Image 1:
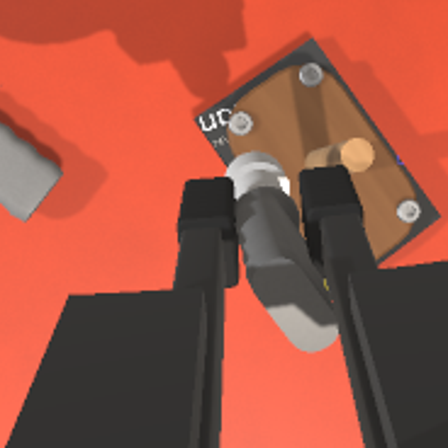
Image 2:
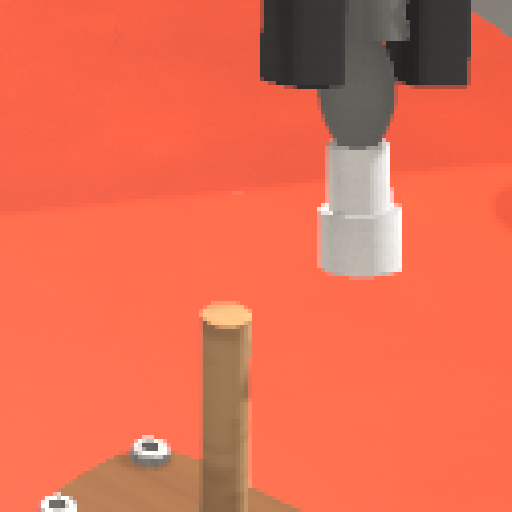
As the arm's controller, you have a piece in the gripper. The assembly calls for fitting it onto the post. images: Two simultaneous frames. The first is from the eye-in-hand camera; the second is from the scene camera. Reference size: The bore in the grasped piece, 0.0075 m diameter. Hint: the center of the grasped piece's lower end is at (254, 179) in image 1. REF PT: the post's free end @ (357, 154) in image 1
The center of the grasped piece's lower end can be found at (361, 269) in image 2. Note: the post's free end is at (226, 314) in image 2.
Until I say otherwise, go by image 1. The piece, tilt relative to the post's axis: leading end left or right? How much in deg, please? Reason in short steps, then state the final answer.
Leading end at (254, 179)
50 mm back along its center line: (281, 263)
If it were straight, that would be at (298, 171)
The difference has a component of 14.8 px left
At about 6.4 px/mm, that's 14.8 / 6.4 = 2.3 mm
Its rear end leans asin(2.3 / 50) = 3° that way, so its leading end points right
Final answer: 3° right

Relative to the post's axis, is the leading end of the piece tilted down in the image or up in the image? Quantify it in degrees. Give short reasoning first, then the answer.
Leading end at (254, 179)
50 mm back along its center line: (281, 263)
If it were straight, that would be at (298, 171)
The difference has a component of 91.7 px down in the image
At about 6.35 px/mm, that's 91.7 / 6.35 = 14.4 mm
Its rear end leans asin(14.4 / 50) = 17° that way, so its leading end points up in the image
Final answer: 17° up

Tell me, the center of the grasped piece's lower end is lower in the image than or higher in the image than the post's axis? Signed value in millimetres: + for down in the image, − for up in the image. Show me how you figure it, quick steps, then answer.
Leading end at (254, 179), post at (357, 154)
Gap along the axis ≈ 2.0 mm
Pushed straight on, it lands at (253, 179)
Its miss has a component of 23.7 px down in the image
Scale that way ≈ 4.71 px/mm
Offset = 23.7 / 4.71 = 5.0 mm
Final answer: 5.0

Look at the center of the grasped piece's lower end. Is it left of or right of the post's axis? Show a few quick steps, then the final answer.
Leading end at (254, 179), post at (357, 154)
Gap along the axis ≈ 2.0 mm
Pushed straight on, it lands at (253, 179)
Its miss has a component of 104.5 px left
Scale that way ≈ 4.71 px/mm
Offset = 104.5 / 4.71 = 22.2 mm
Final answer: left
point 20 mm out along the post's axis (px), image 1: (382, 149)
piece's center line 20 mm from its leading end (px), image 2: (358, 136)
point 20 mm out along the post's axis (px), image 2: (227, 193)
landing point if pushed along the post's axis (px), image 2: (360, 280)
